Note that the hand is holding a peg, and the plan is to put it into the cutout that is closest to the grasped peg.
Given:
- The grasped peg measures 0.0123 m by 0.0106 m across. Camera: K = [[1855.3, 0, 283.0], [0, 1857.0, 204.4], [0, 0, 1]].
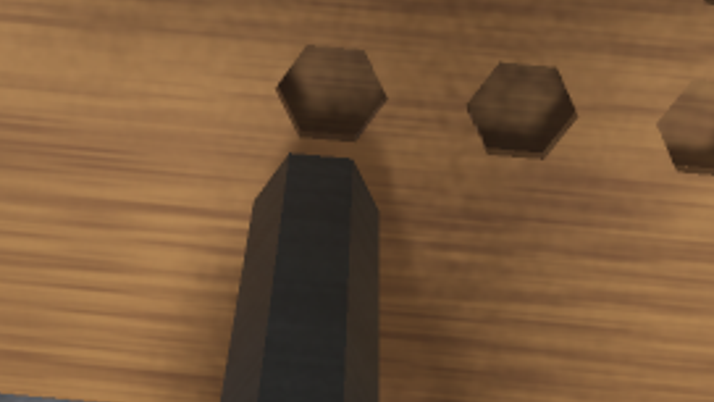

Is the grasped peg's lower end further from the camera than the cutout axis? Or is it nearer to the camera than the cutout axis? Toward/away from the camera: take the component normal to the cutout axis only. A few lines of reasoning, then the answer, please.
Tip at (316, 206), cutout at (331, 94)
Gap along the axis ≈ 30.5 mm
Pushed straight in, it lands at (327, 102)
Its miss has a component of 8.7 px further from the camera
Scale that way ≈ 8.44 px/mm
Offset = 8.7 / 8.44 = 1.0 mm
So: Further
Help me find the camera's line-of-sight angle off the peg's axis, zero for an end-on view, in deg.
22°
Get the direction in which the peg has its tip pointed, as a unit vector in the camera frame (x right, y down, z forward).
[0.05, -0.38, 0.92]
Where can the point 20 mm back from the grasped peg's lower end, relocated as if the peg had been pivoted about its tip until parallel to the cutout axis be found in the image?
(307, 294)
